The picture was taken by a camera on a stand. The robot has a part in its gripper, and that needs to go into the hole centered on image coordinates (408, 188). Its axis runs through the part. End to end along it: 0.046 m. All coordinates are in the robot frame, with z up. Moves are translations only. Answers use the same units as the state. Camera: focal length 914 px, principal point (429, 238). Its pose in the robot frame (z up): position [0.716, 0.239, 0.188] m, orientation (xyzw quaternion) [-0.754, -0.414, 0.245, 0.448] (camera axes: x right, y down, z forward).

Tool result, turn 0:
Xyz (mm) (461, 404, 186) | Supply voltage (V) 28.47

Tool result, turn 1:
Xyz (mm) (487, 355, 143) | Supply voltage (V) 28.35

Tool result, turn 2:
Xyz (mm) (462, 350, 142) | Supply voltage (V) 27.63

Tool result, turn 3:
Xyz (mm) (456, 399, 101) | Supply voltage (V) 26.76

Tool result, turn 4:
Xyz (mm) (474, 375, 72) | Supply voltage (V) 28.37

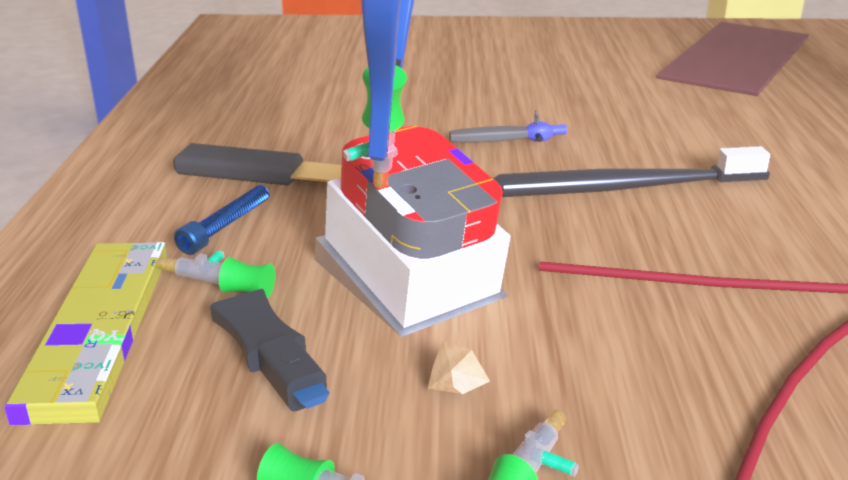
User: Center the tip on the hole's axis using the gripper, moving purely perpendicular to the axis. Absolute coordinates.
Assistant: (477, 385, 71)
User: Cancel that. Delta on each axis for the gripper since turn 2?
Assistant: (12, 25, -70)
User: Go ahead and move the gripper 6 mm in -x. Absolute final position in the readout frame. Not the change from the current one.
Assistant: (468, 375, 72)
